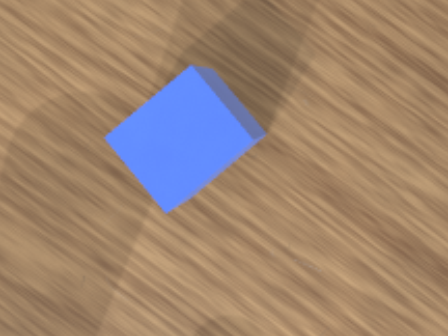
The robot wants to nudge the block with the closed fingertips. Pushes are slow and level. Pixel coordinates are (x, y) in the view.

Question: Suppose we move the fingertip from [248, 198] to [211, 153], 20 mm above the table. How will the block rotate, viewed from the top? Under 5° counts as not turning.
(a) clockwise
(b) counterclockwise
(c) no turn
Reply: c
